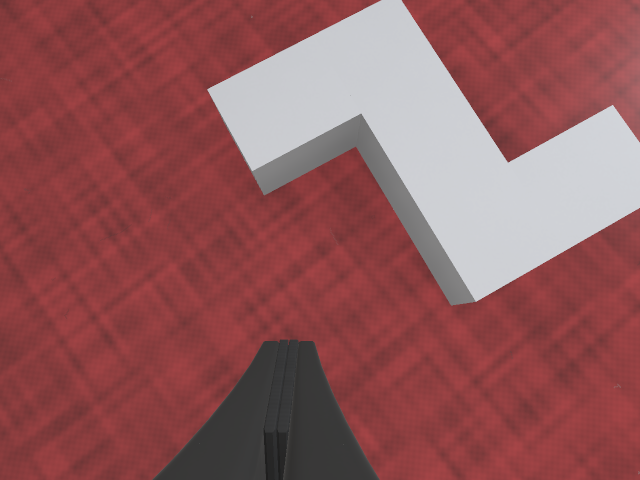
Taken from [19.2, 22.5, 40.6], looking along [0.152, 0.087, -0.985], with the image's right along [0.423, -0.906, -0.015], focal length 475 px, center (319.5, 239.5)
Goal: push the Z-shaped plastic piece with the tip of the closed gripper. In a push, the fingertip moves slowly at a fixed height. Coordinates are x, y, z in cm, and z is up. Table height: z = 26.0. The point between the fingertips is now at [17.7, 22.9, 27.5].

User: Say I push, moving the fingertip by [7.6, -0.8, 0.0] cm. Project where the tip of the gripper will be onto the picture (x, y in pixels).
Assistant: [426, 134]

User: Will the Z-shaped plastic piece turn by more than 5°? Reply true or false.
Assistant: false

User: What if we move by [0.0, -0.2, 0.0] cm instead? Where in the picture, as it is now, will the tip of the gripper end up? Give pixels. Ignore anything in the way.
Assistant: [295, 369]

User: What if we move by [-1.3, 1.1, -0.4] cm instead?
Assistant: [235, 392]
